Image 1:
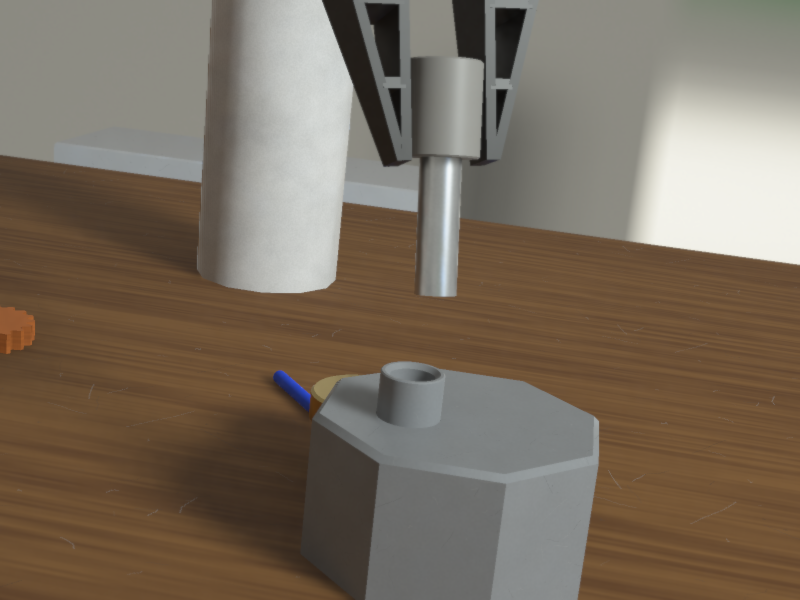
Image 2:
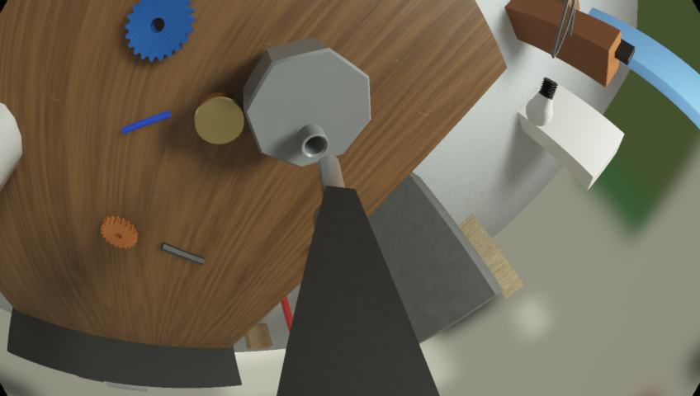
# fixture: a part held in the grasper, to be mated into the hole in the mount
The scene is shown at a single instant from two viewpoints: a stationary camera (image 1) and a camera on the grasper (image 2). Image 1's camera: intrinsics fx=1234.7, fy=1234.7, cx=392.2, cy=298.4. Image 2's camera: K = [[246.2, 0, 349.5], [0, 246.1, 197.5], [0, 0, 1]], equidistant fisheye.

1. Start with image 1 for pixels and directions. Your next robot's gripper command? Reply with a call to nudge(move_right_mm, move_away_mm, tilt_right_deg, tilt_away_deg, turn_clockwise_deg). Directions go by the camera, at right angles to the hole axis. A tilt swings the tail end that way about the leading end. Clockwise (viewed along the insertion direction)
nudge(-3.9, -0.4, 4, -11, 0)
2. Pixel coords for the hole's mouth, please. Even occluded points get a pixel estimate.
[413, 371]
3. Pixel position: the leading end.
[435, 294]
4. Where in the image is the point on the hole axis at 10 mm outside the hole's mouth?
[416, 339]
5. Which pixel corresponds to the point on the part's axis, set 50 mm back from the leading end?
[442, 120]
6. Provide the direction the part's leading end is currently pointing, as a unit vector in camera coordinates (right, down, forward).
[-0.04, 1.00, 0.07]
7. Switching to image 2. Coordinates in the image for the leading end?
[328, 163]
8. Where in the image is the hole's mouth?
[315, 146]
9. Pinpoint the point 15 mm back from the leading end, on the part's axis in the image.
[331, 180]
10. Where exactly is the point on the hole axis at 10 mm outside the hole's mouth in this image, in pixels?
[319, 155]
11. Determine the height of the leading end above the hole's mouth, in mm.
23.9 mm
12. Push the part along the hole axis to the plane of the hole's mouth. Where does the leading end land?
[317, 141]
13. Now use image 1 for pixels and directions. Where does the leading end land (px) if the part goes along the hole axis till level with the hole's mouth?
[426, 372]
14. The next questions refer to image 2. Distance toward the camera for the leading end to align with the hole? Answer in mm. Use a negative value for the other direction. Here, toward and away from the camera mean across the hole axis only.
-2.8
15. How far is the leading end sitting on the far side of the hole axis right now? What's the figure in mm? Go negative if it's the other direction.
-2.8
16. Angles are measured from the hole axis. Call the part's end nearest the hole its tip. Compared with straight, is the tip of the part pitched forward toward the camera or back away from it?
The tip is pitched back away from the camera.
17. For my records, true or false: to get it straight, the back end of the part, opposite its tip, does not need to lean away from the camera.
False
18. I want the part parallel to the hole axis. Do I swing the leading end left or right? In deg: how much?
Left, 10 deg
